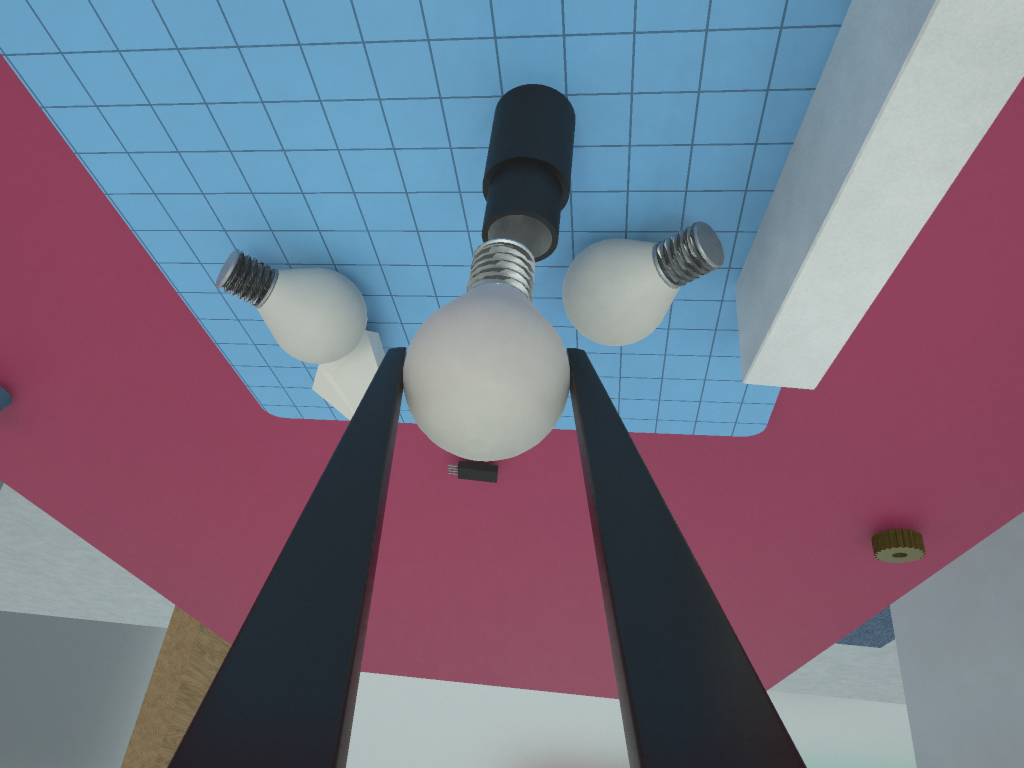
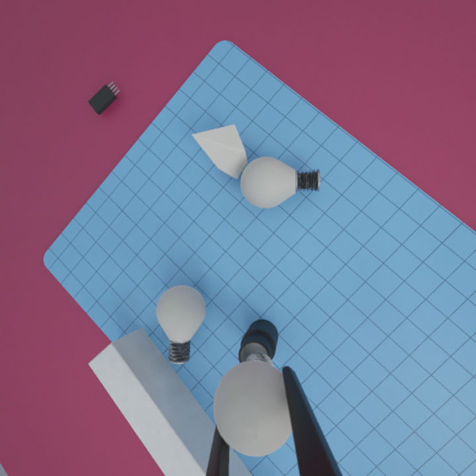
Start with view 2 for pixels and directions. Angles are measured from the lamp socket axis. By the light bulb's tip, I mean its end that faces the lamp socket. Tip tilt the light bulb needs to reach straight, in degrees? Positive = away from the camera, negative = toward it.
+3°

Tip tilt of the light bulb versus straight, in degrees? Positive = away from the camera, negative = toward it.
-3°

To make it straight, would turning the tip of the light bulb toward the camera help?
No

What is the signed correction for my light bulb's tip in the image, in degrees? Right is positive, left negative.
5°

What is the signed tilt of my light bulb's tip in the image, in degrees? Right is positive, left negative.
-5°

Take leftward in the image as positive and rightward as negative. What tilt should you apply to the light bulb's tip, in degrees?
-5°

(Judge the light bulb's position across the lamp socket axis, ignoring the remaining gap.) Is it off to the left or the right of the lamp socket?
right

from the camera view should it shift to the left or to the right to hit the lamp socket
to the left
